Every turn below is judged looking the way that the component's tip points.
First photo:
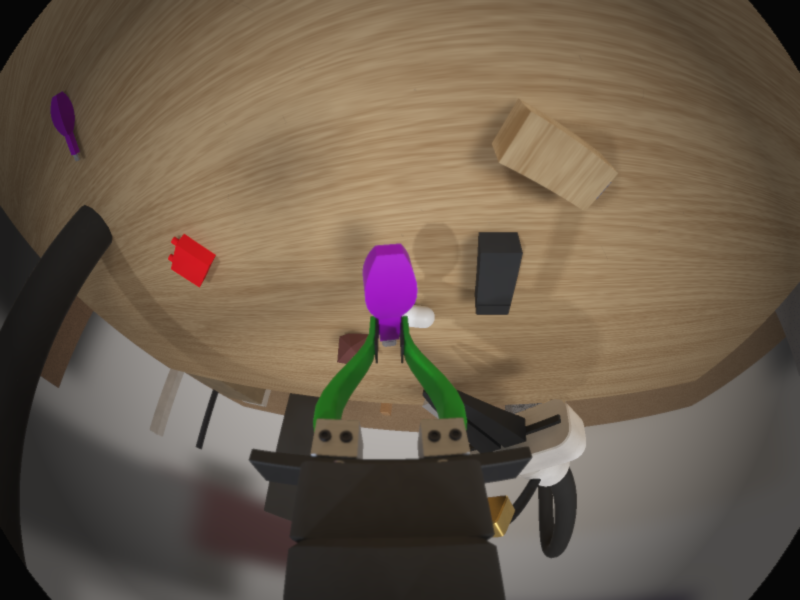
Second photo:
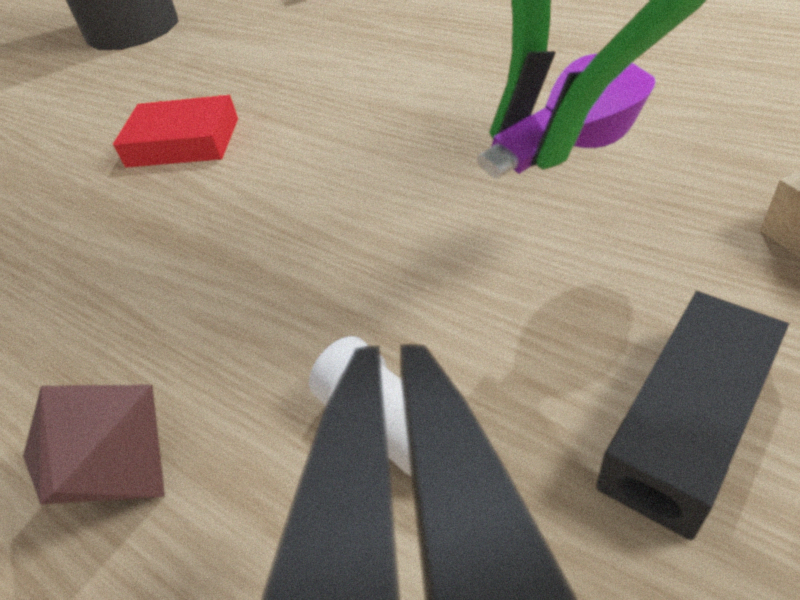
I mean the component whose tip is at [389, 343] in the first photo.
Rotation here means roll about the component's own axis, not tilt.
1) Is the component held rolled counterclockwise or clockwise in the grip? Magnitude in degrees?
Counterclockwise, 8°

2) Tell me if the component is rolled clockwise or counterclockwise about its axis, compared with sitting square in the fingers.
Counterclockwise
